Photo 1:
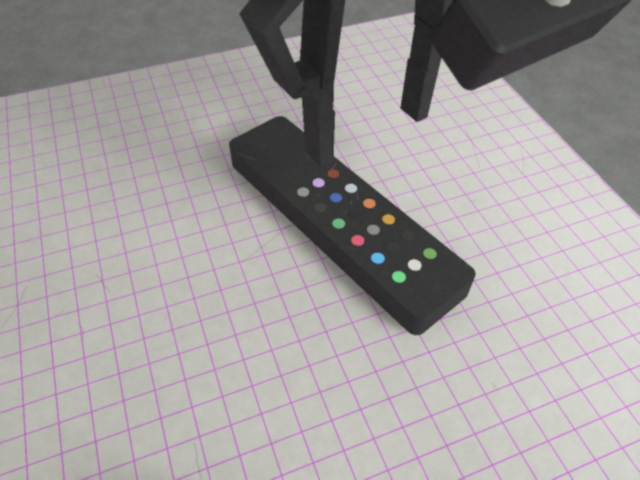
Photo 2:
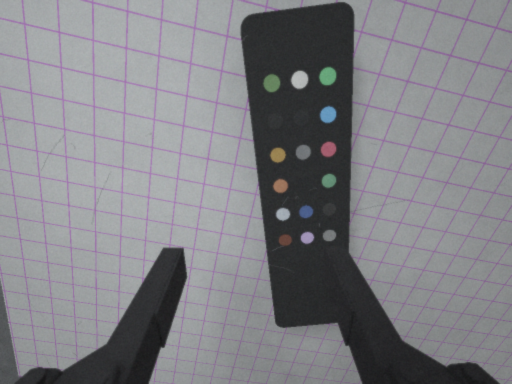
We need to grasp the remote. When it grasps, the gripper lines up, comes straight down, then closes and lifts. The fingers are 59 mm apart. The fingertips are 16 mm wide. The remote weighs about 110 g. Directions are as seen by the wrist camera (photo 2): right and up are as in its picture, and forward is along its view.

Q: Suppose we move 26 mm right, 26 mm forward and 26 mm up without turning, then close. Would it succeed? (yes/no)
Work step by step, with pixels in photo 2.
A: Open fingertips: (248, 200) and (360, 199)
Their height above the table: 15 mm
Way in: clear.
The fingers overlap it by 4 mm from their tips.
Width at the pads: 47 mm
Once gripped, the pads press on it about 5° from head-on.
Weight: about 110 g
Center of mass: (302, 197), 0 mm horizontally from the middle of where it's gripped
The pads can hold that.
Answer: yes

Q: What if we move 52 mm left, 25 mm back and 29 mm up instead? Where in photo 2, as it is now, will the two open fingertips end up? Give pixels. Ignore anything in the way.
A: (13, 196) and (188, 195)

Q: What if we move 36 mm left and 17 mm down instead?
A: (101, 302) and (239, 301)

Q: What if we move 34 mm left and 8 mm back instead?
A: (95, 267) and (242, 266)

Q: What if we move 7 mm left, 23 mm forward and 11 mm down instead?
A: (182, 272) and (298, 271)
